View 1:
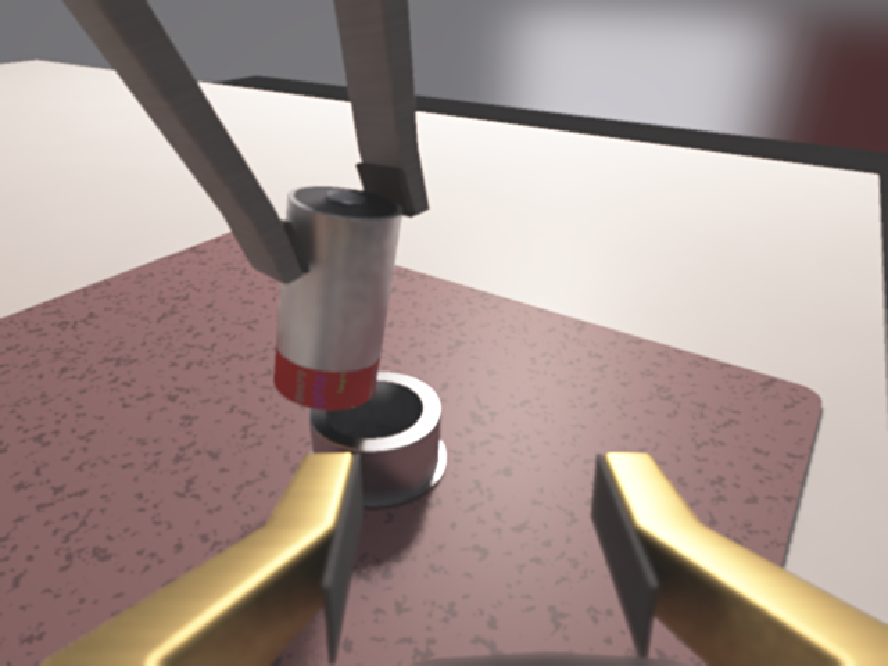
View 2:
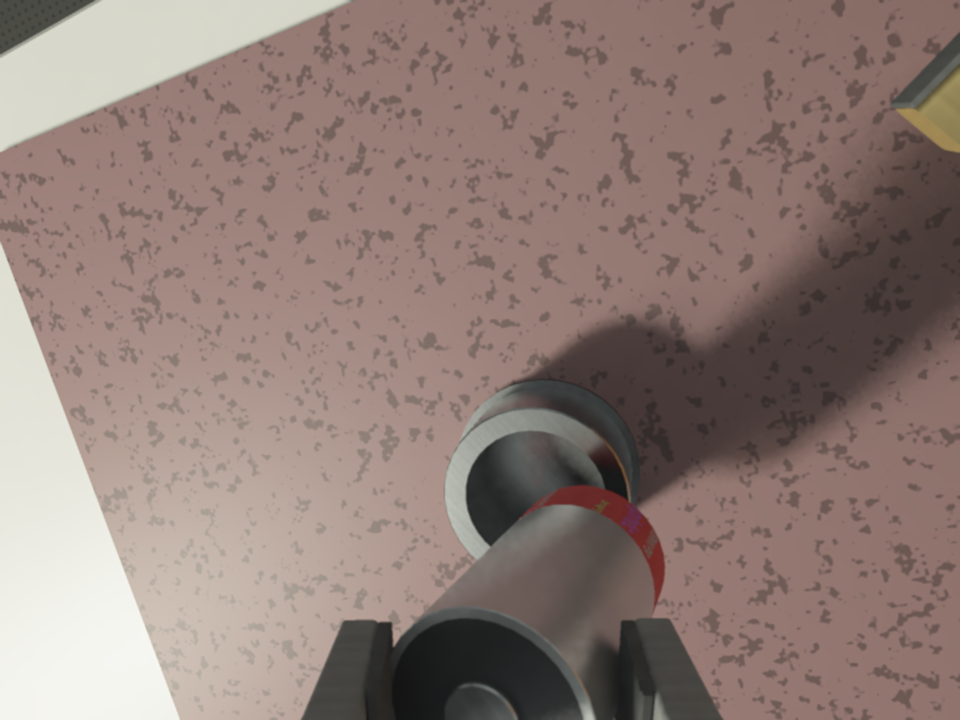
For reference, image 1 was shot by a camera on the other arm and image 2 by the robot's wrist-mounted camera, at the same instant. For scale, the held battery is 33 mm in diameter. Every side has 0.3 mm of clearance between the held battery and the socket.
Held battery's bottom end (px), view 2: [588, 558]
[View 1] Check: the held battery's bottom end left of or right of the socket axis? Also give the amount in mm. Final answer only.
Left, 16 mm
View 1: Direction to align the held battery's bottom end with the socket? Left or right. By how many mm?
Right, 16 mm
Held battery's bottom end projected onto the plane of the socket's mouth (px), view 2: [592, 536]
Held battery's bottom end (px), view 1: [325, 383]
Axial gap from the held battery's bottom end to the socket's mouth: 12 mm
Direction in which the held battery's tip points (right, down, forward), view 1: [-0.18, 0.89, 0.43]
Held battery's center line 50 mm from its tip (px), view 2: [510, 678]
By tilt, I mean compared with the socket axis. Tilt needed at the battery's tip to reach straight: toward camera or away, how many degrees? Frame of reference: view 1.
Away, 3°
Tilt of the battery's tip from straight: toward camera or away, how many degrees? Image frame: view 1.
Toward, 3°
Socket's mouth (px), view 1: [375, 407]
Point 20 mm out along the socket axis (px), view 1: [373, 357]
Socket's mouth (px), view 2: [534, 499]
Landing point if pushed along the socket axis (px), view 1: [327, 411]
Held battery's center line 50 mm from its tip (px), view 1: [342, 237]
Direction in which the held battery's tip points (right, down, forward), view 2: [0.38, -0.13, 0.92]
